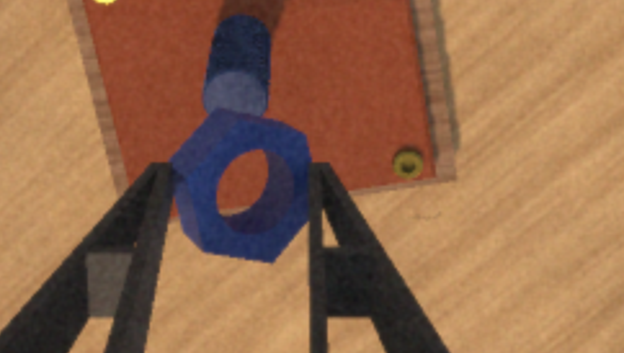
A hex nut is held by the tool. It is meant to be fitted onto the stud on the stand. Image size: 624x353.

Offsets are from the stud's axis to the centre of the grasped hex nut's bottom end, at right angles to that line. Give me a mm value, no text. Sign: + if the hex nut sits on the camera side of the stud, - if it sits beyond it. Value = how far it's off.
-1.1

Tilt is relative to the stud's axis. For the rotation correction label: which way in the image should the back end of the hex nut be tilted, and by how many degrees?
Left, 22°

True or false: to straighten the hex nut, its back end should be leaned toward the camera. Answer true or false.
false

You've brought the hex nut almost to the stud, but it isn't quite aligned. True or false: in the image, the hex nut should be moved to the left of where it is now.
True

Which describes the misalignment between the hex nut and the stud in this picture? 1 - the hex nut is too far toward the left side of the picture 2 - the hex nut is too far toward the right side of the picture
2
